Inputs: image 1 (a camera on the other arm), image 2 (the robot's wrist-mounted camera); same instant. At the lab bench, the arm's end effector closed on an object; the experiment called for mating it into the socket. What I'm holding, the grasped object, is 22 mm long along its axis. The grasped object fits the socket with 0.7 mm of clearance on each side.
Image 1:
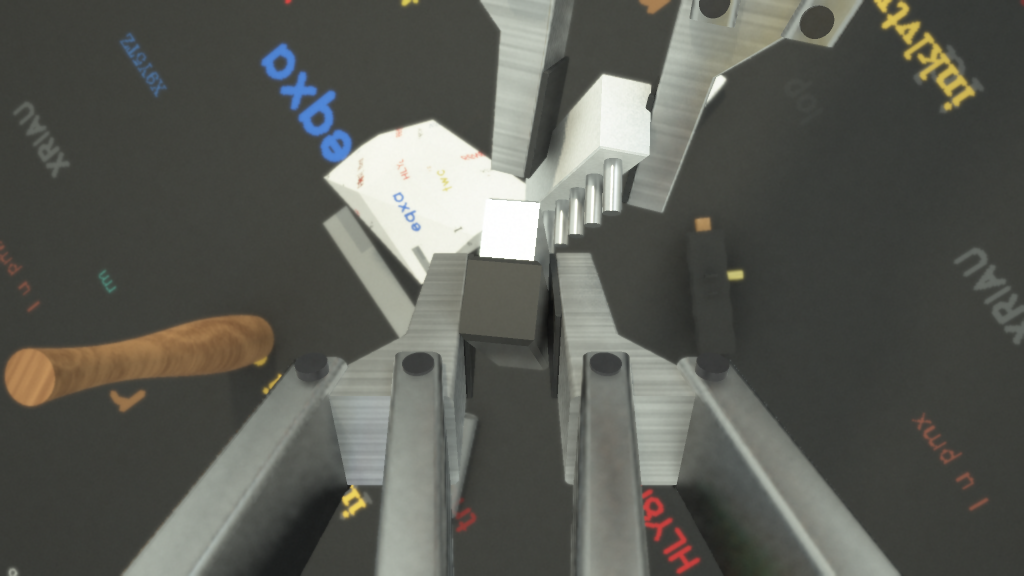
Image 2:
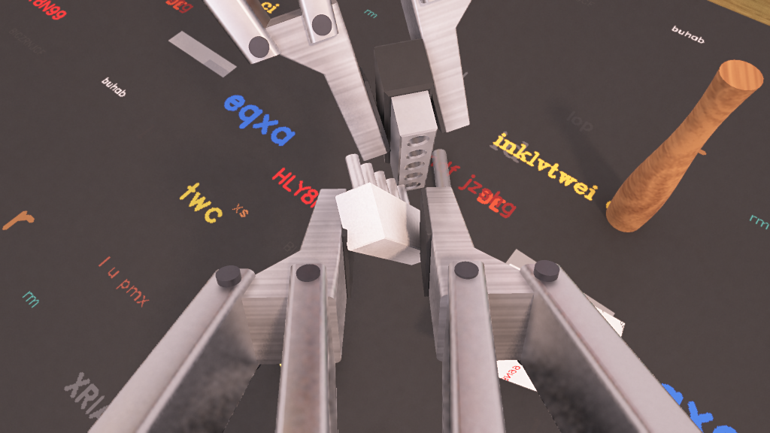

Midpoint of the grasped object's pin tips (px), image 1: [575, 236]
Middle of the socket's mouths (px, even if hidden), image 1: [524, 234]
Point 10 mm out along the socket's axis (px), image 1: [529, 186]
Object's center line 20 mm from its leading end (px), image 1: [579, 138]
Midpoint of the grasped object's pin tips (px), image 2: [378, 173]
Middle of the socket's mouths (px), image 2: [414, 166]
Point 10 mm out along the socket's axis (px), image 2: [422, 200]
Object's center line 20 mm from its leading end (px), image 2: [397, 244]
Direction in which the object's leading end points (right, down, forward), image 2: [-0.25, -0.93, 0.27]
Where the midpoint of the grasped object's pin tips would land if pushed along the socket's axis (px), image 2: [377, 172]
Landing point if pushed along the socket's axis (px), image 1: [575, 237]

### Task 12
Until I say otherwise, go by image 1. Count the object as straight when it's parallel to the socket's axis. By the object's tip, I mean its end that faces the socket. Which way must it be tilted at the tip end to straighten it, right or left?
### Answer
left

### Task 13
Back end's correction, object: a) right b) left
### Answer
a

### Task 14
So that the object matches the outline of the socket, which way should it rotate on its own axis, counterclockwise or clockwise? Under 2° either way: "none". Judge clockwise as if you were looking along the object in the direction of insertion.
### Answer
Clockwise

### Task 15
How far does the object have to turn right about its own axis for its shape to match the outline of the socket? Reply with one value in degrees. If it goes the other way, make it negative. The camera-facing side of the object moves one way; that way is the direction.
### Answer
-23

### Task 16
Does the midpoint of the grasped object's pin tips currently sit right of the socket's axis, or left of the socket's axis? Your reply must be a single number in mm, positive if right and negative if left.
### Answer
+9.9

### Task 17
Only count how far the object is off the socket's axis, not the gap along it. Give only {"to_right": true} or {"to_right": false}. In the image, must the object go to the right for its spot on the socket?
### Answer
{"to_right": false}

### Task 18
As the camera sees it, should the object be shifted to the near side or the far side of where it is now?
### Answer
the far side

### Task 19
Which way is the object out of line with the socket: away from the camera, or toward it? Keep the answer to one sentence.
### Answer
It is out of line toward the camera.

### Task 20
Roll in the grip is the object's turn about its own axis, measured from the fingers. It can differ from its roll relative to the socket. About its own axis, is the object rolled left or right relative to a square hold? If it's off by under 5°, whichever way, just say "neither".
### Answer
Right
